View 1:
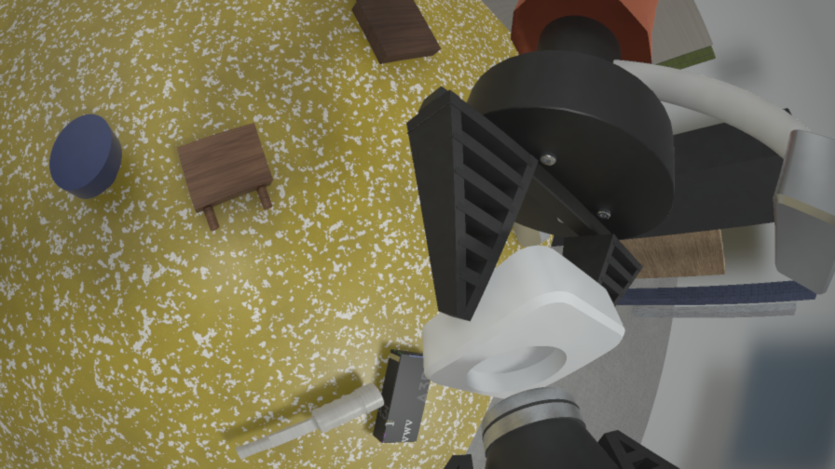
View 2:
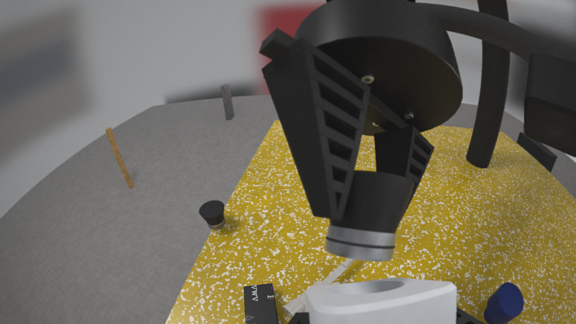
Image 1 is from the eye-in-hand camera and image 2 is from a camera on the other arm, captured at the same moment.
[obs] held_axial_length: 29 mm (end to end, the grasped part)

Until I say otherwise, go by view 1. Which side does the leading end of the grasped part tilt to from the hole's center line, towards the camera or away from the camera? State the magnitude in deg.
Away, 14.6 degrees
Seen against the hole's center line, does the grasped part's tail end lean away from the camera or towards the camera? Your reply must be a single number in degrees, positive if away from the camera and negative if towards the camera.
-14.6
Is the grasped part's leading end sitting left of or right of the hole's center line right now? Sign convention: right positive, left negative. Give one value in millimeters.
1
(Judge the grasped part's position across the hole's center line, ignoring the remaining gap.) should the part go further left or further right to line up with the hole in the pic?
further left
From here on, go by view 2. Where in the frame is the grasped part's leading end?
(358, 254)
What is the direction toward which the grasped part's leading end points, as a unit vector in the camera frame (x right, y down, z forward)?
[-0.17, 0.96, -0.22]
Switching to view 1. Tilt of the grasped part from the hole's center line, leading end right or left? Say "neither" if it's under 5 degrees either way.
neither
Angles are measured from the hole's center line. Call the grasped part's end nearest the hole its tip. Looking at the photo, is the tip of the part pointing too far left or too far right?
It's pointing too far left.
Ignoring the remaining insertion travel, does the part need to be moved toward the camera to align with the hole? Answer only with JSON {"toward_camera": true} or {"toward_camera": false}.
{"toward_camera": true}
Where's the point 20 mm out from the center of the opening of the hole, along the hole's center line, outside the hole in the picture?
(529, 437)
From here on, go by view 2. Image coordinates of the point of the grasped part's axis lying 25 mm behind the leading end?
(367, 190)
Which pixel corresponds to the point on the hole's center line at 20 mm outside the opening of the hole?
(363, 236)
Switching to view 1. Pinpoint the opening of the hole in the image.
(517, 372)
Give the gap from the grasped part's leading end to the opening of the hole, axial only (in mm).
13 mm
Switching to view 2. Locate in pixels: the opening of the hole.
(365, 286)
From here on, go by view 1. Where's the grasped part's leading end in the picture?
(528, 415)
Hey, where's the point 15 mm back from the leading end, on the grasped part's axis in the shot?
(540, 461)
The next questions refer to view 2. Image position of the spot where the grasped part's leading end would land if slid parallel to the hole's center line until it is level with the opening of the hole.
(359, 287)
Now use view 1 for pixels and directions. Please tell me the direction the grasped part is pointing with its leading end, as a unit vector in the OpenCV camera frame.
[0.00, -0.43, 0.90]
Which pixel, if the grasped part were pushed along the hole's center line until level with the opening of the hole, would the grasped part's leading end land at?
(520, 374)
